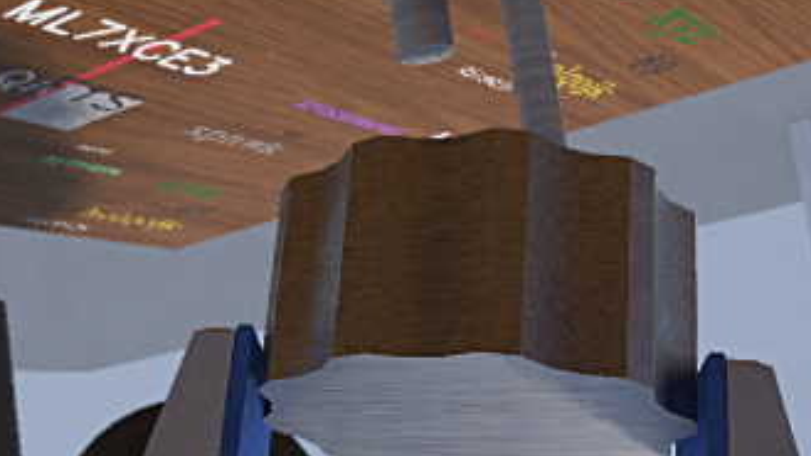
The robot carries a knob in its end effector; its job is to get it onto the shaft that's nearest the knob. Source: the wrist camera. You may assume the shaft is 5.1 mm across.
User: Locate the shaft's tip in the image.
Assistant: (426, 54)
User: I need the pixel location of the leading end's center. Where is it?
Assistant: (482, 230)
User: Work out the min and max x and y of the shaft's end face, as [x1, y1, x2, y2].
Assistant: [397, 43, 455, 65]
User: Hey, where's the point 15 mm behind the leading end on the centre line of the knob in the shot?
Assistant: (472, 399)
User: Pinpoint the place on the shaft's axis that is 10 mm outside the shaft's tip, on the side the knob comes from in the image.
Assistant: (442, 165)
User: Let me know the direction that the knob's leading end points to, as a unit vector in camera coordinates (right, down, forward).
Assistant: [0.10, -0.93, 0.36]
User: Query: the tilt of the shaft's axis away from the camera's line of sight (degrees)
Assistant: 71°
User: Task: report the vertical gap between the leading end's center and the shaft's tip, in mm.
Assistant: 16.0 mm
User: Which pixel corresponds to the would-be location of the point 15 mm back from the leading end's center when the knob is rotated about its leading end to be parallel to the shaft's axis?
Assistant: (509, 406)
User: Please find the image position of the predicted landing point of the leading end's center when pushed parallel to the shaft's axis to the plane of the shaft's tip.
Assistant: (454, 49)
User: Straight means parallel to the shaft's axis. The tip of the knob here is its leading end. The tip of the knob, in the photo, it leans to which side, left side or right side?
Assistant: right
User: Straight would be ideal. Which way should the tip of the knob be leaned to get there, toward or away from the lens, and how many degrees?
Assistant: Toward the lens, 14°
